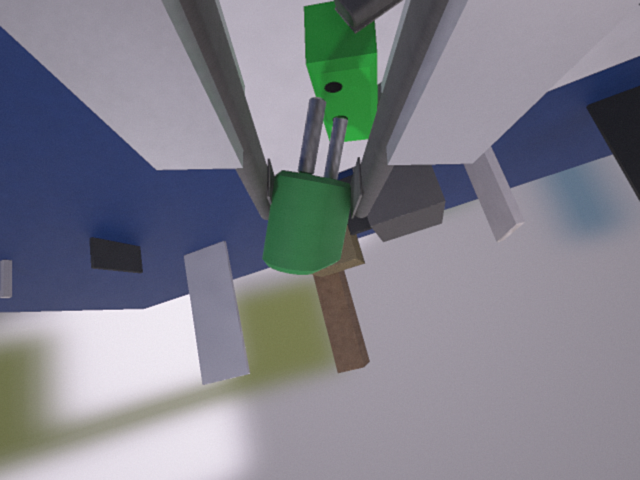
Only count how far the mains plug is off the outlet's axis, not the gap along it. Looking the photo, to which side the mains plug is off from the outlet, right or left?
Left

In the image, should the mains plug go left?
No

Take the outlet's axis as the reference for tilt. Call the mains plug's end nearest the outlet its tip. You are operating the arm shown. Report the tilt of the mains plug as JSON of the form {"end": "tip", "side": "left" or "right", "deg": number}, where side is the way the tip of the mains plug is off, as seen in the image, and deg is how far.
{"end": "tip", "side": "right", "deg": 13}

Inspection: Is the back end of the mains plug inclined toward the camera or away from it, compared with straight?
The back end is inclined 18° away from the camera.

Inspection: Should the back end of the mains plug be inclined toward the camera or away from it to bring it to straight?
The back end should be inclined 18° toward the camera.

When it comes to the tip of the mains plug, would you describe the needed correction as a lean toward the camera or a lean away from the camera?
Away

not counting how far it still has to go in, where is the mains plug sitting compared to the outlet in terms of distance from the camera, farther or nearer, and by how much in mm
nearer, 14.8 mm

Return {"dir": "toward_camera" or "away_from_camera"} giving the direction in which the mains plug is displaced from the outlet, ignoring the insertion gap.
{"dir": "toward_camera"}
